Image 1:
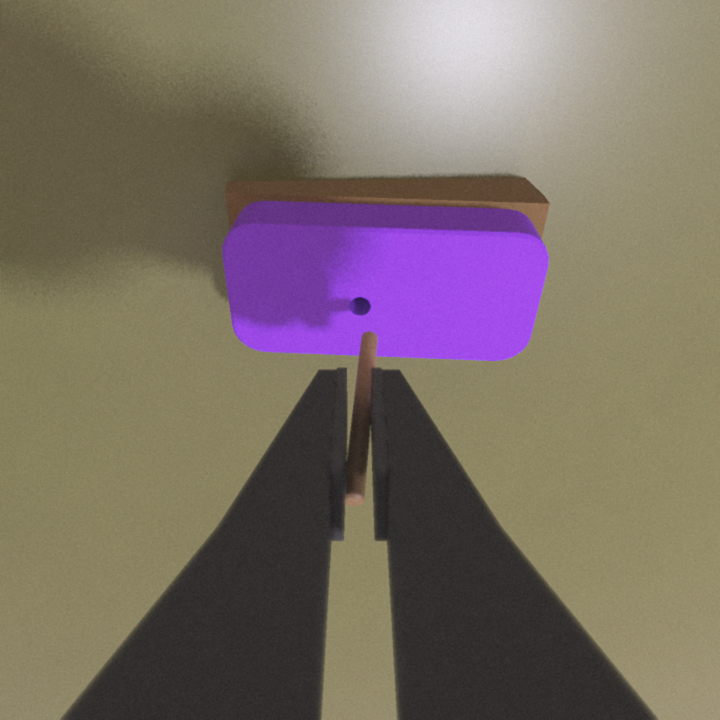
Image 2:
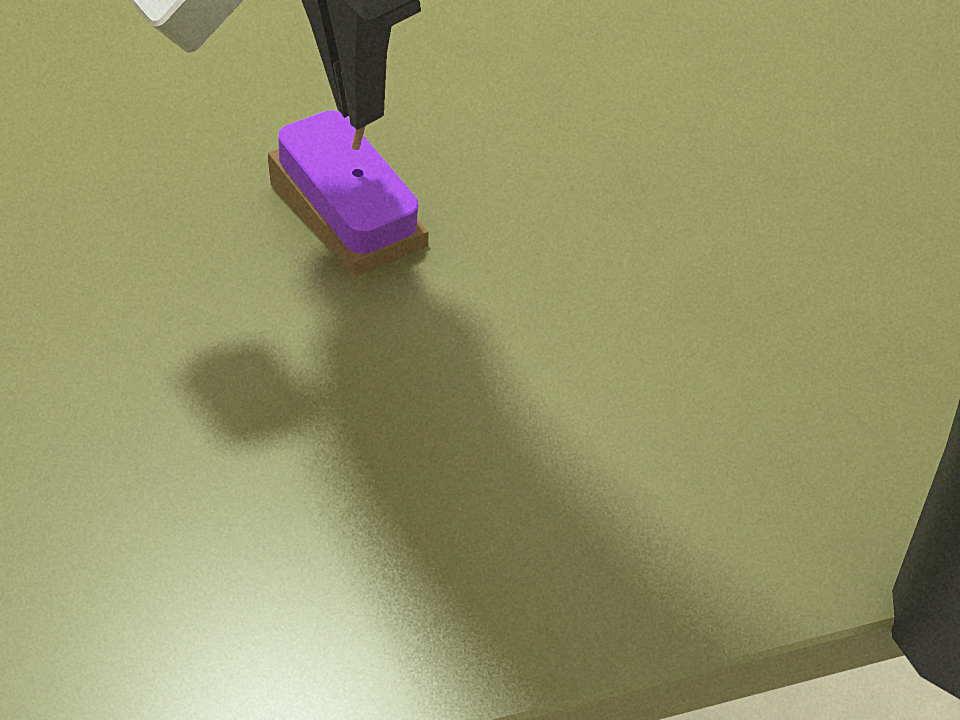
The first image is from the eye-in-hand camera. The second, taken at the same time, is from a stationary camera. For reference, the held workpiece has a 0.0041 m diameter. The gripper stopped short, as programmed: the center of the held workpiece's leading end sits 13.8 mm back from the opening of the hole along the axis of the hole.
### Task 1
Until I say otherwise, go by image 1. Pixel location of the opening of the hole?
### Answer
[360, 306]

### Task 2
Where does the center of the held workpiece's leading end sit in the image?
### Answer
[369, 336]

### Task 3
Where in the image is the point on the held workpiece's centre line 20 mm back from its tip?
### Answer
[363, 399]

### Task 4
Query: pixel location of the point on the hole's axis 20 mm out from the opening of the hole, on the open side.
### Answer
[356, 350]

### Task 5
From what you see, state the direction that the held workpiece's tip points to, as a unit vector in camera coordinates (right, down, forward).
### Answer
[0.08, -0.71, 0.69]

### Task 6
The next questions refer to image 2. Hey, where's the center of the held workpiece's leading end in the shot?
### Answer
[355, 148]

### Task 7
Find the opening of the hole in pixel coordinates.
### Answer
[357, 172]

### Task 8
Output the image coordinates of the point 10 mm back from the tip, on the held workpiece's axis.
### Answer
[359, 131]

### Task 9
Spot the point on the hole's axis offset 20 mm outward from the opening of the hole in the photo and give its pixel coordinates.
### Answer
[359, 142]

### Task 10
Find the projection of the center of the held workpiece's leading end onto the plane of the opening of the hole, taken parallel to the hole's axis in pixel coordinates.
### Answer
[354, 169]

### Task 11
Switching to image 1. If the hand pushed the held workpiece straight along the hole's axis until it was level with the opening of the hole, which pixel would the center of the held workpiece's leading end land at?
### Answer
[371, 306]

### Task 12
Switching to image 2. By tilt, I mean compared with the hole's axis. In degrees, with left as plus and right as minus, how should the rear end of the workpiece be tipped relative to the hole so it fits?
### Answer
+9.2°

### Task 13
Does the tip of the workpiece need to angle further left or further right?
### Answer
Further right

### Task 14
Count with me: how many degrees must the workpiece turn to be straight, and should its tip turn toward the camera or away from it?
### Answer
3.2 degrees, away from the camera.

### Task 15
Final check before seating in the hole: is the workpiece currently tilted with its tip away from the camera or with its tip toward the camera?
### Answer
It is tilted with its tip 3.2° toward the camera.

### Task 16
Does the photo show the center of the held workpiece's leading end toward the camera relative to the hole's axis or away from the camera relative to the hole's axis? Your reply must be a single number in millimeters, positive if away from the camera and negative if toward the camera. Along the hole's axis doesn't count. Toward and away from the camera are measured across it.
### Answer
2.4

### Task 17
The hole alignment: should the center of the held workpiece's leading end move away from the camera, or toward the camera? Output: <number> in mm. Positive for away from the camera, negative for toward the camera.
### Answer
-2.4

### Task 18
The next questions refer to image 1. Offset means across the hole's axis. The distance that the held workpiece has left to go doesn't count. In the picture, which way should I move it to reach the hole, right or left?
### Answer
left

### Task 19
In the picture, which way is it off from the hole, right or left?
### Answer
right
